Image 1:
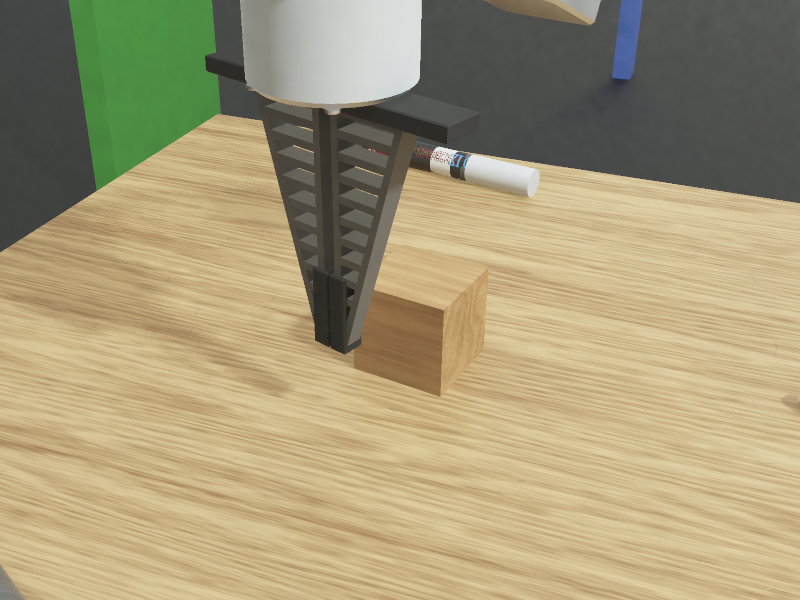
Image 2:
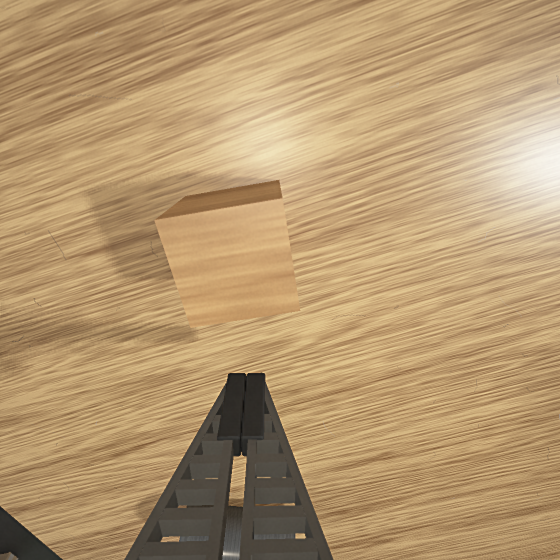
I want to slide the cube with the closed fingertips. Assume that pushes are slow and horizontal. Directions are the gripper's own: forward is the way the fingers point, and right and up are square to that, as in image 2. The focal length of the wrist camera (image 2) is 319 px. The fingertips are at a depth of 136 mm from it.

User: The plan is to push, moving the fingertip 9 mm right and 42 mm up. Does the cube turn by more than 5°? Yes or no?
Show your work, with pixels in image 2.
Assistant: The push goes from [246, 381] to [266, 292].
In image 2, it goes mostly up.
The center of mass is at [238, 248]. Projected to the push's height, it's at [234, 263].
The push's line passes right of the center of mass.
Pushing up, right of the center of mass, turns it counterclockwise.
Answer: Yes
